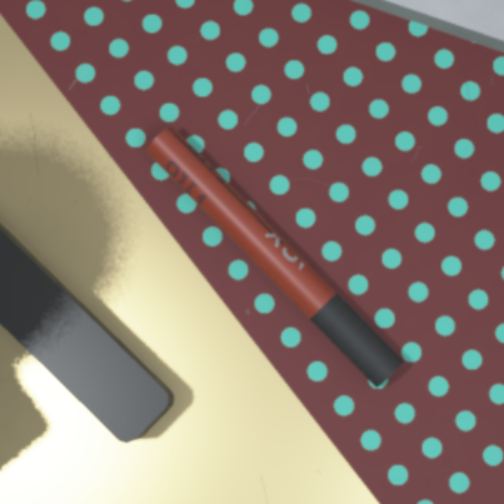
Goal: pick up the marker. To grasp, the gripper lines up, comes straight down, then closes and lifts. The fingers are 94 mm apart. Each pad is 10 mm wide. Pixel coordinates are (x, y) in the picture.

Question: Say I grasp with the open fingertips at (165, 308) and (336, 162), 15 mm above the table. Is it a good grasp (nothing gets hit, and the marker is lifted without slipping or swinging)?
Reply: No.
